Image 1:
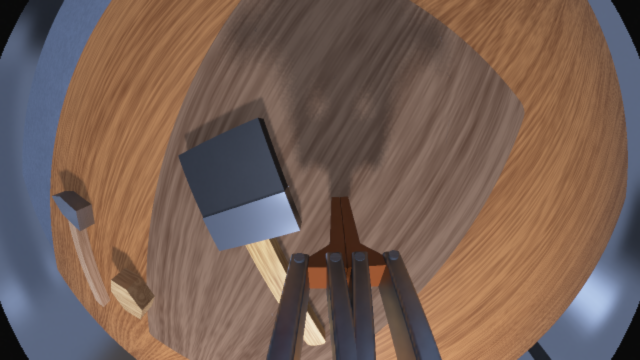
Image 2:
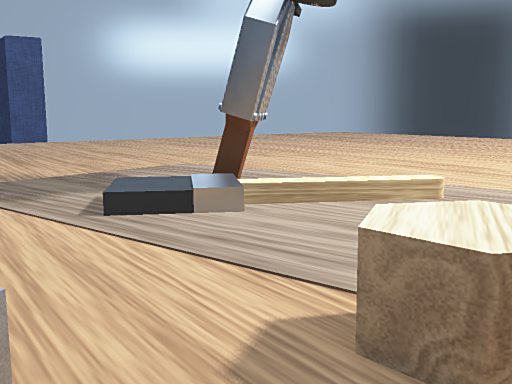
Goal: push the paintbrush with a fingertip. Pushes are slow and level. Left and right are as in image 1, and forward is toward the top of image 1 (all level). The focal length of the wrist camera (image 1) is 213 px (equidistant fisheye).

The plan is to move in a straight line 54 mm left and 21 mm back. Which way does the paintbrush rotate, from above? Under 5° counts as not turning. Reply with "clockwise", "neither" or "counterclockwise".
neither

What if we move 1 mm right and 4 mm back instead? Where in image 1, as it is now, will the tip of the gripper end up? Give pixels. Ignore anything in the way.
[340, 214]
